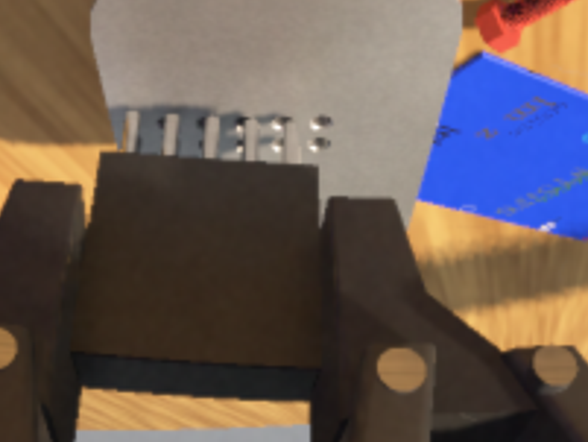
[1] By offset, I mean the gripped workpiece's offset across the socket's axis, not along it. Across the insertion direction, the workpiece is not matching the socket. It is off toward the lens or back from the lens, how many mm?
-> Toward the lens, 2.7 mm.
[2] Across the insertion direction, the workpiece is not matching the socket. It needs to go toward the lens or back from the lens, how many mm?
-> Back from the lens, 2.7 mm.
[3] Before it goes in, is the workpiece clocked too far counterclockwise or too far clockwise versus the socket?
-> clockwise
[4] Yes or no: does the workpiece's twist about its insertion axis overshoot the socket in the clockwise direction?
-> Yes
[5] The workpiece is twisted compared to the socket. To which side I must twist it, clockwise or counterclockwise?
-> Counterclockwise
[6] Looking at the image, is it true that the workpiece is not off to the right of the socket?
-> Yes
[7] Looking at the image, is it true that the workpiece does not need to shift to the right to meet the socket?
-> No
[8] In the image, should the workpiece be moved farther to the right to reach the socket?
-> Yes
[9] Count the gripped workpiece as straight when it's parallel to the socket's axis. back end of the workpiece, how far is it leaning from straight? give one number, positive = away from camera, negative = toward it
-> -2°
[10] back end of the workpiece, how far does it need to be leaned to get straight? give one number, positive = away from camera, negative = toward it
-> +2°
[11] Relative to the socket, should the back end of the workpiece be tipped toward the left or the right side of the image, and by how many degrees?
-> Toward the right side, 2 degrees
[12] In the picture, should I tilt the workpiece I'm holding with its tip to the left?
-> Yes
